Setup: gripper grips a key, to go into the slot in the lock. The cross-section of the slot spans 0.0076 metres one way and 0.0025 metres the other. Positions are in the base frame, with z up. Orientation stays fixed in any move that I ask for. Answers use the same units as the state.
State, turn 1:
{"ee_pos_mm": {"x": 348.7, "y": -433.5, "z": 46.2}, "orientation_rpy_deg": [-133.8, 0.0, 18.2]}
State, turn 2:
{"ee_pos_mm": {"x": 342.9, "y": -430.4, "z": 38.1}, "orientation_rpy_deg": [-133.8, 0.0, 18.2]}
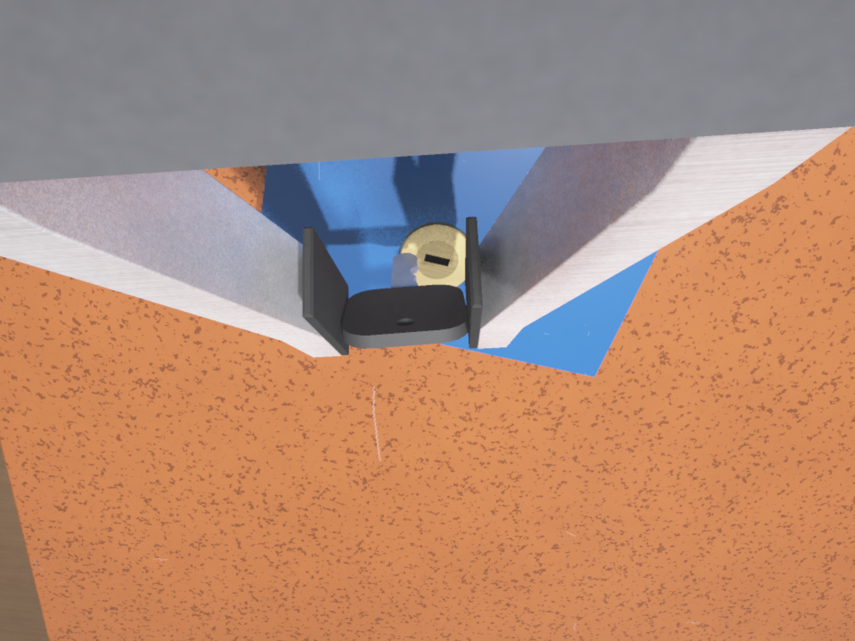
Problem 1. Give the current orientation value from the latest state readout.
[-133.8, 0.0, 18.2]

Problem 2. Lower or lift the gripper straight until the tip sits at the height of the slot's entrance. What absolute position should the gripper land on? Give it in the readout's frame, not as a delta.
{"x": 342.9, "y": -430.4, "z": 29.7}

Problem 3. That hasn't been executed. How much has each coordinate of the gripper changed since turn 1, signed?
{"x": -5.8, "y": 3.1, "z": -8.1}

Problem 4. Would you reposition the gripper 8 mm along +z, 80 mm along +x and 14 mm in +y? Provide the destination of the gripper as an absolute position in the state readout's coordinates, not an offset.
{"x": 422.9, "y": -416.4, "z": 46.1}
